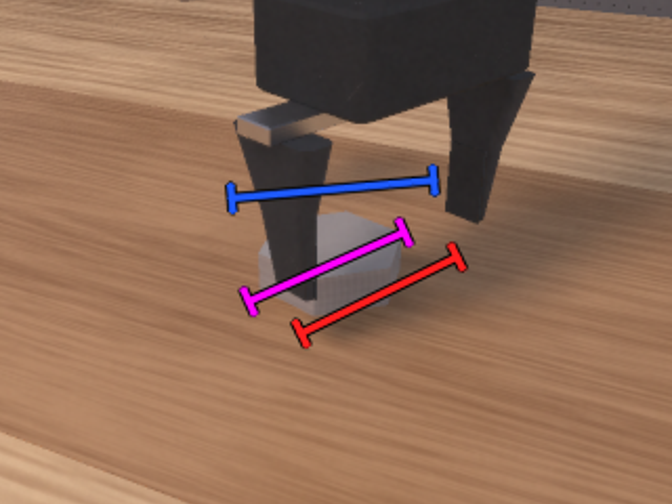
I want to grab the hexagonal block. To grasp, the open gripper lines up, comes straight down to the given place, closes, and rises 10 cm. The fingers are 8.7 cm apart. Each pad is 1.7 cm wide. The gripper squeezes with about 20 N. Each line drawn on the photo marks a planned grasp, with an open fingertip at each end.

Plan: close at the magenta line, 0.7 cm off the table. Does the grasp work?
Yes.
